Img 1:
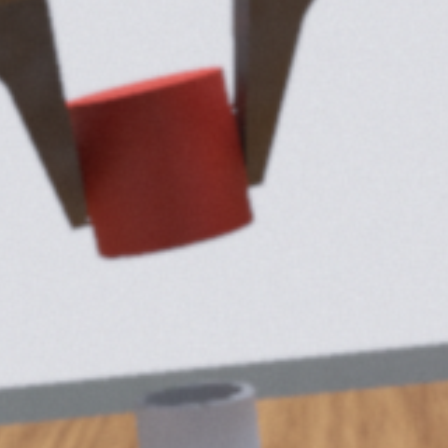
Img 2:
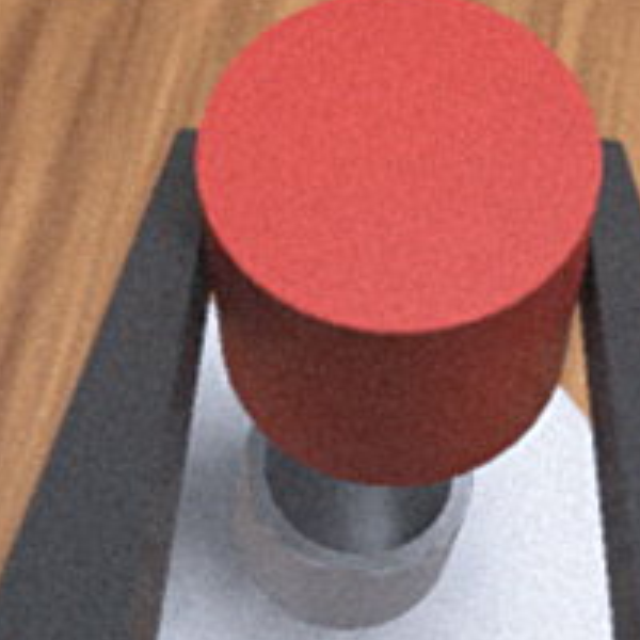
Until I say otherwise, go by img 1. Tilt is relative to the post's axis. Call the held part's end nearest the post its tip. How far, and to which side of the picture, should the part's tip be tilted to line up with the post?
6° to the left
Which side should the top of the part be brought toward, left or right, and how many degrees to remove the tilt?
Right, 6°
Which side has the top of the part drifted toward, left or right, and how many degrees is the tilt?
Left, 6°
